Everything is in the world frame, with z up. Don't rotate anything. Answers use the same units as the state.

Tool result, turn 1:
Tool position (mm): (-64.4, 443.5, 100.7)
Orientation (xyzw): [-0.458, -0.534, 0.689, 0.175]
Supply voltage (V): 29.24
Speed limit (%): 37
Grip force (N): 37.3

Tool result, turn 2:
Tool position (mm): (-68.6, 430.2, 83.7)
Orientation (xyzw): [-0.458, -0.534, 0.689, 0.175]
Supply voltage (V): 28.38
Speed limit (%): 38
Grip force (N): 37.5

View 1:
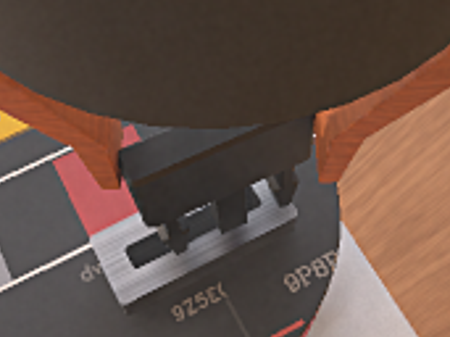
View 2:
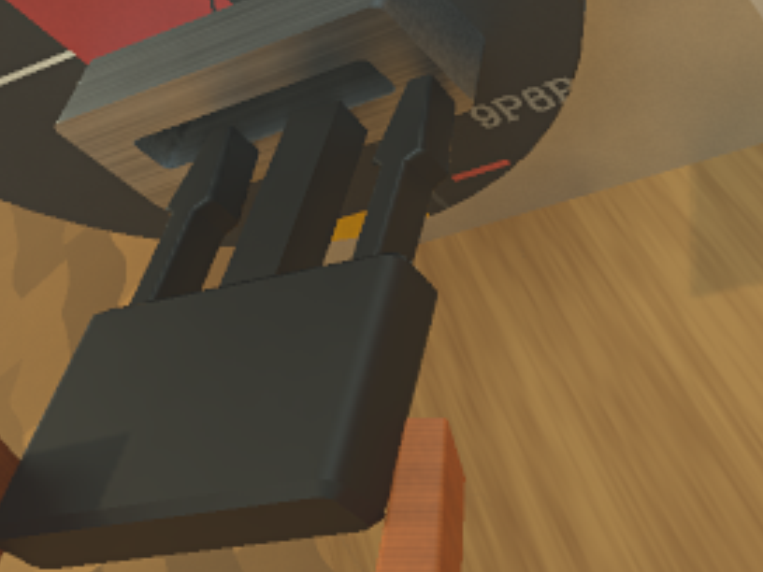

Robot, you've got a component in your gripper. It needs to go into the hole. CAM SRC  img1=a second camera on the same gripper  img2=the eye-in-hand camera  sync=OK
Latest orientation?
[-0.458, -0.534, 0.689, 0.175]

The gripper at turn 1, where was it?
(-64.4, 443.5, 100.7)
